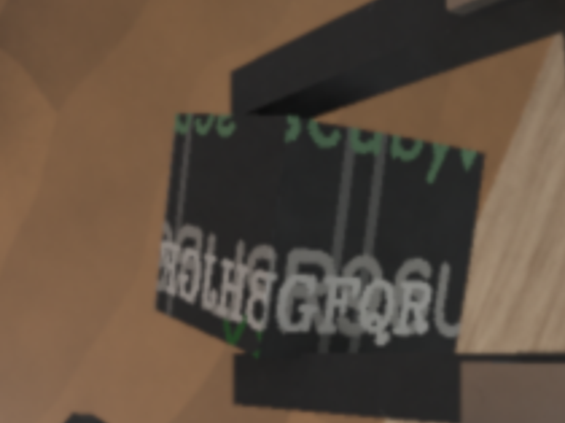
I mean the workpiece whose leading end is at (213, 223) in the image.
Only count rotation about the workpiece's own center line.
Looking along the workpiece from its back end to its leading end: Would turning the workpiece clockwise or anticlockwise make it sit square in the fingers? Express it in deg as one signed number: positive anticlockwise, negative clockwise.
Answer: -14.0

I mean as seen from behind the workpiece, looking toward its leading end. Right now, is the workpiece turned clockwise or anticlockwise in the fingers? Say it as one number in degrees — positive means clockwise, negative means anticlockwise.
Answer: -14.0

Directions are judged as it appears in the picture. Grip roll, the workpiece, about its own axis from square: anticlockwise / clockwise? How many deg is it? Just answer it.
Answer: 14.0 degrees clockwise

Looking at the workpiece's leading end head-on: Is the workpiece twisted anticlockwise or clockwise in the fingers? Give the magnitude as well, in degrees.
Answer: 14.0 degrees clockwise
